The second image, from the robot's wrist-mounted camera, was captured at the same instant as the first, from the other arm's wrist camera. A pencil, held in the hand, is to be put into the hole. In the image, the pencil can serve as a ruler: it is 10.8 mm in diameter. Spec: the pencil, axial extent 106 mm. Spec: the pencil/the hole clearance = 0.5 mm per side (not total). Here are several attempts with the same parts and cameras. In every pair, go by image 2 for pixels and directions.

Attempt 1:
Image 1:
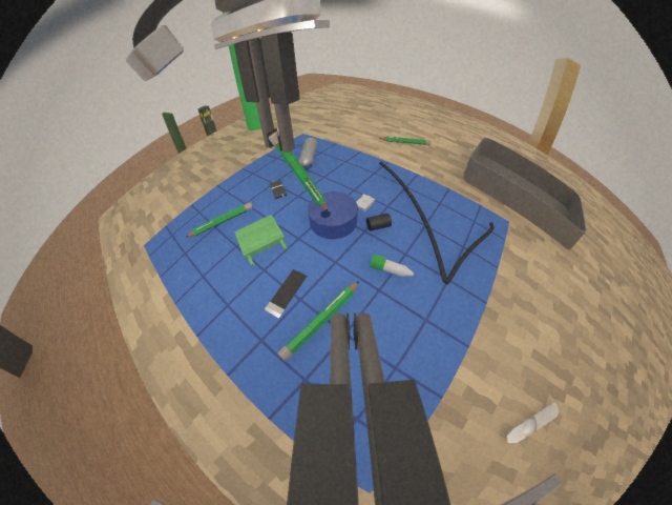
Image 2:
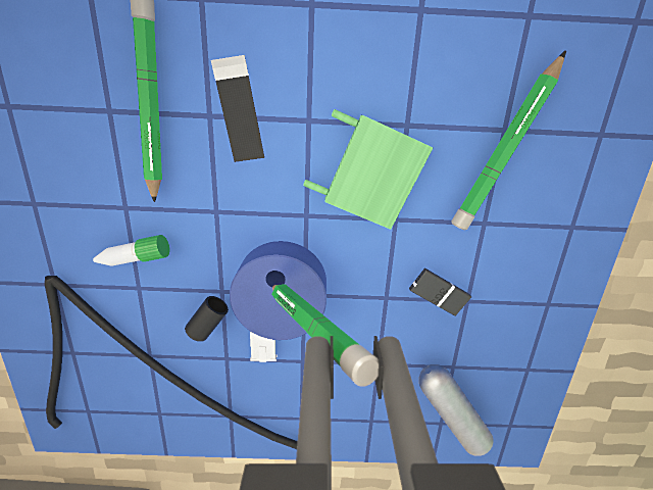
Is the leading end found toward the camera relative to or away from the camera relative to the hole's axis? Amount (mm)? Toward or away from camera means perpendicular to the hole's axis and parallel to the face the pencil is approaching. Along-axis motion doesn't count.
2.7 mm away
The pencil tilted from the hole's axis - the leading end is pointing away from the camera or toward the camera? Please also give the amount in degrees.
18° away
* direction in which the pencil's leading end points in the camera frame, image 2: [-0.43, -0.16, 0.89]

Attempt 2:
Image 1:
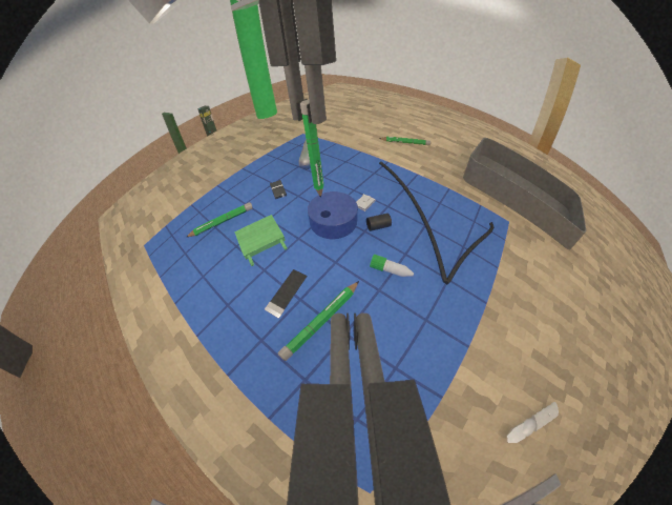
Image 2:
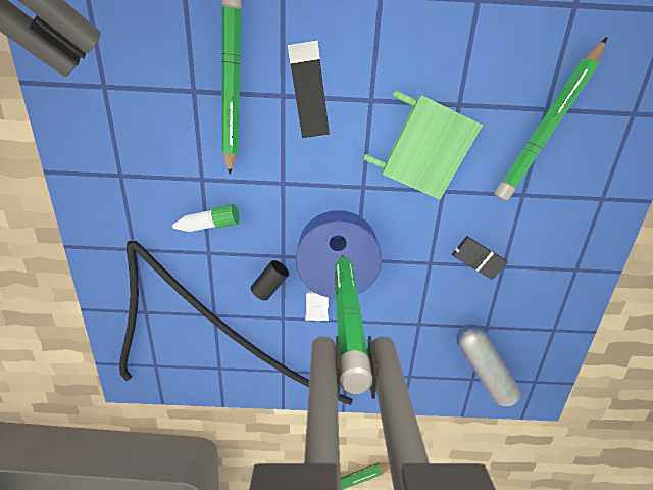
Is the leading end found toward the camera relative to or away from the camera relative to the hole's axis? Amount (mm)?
2.7 mm toward
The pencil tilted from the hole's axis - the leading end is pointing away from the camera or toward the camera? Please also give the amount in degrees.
2° away
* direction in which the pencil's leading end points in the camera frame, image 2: [0.00, -0.36, 0.93]

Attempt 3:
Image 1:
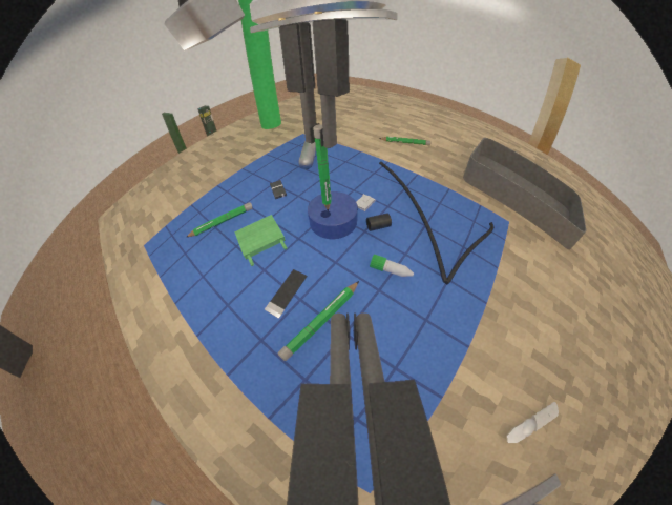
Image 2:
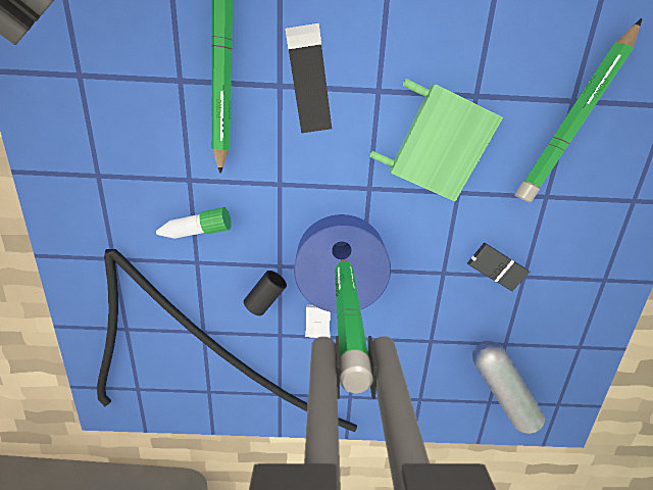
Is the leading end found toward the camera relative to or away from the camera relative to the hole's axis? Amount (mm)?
5.8 mm away
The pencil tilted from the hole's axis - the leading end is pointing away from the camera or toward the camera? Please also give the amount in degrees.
1° away
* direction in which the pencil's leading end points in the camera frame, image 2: [0.00, -0.34, 0.94]
